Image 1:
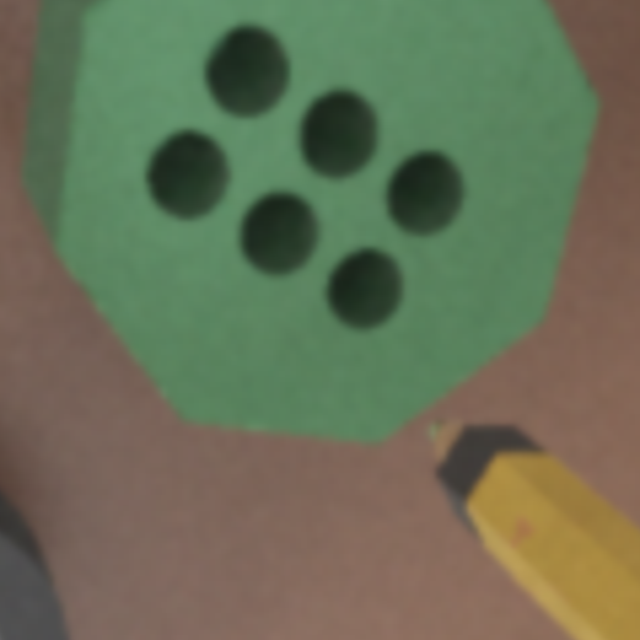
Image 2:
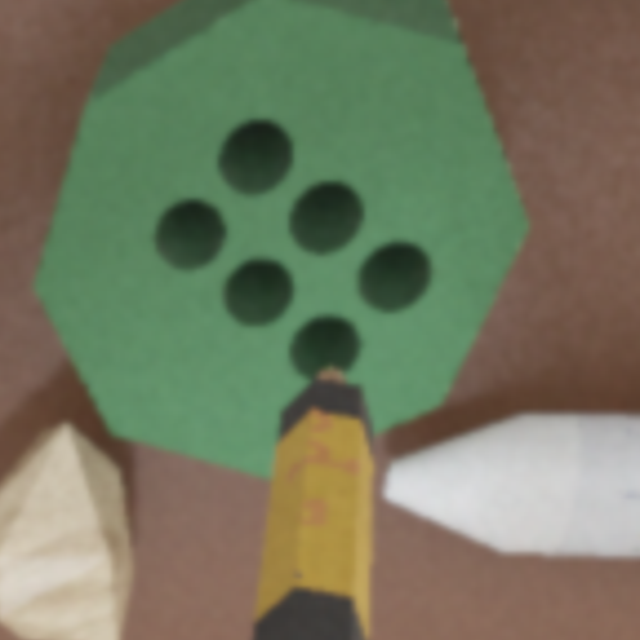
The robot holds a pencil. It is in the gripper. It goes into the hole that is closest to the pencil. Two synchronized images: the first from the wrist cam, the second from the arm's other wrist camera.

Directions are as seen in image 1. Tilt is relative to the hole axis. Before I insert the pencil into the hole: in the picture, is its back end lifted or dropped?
Lifted
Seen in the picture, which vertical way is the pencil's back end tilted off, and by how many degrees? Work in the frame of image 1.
Up, 2°
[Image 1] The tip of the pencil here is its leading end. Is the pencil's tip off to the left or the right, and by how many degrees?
The left, 2°
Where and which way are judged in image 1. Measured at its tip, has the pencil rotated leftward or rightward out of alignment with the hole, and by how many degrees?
Leftward, 2°
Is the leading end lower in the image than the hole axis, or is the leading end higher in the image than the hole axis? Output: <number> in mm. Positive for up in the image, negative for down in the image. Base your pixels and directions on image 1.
-2.4
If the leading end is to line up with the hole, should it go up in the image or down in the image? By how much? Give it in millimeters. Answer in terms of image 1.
Up, 2.4 mm
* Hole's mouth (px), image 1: (279, 234)
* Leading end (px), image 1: (437, 427)
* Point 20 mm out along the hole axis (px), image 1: (319, 278)
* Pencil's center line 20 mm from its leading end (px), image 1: (513, 497)
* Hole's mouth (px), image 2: (326, 218)
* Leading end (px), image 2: (330, 370)
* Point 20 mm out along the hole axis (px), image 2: (327, 264)
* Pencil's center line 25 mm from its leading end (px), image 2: (322, 471)
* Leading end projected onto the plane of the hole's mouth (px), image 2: (324, 200)
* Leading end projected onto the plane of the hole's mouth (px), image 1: (285, 253)
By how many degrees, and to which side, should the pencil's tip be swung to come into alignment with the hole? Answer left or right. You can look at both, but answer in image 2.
2 degrees, left
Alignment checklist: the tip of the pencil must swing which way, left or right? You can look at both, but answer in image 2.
left
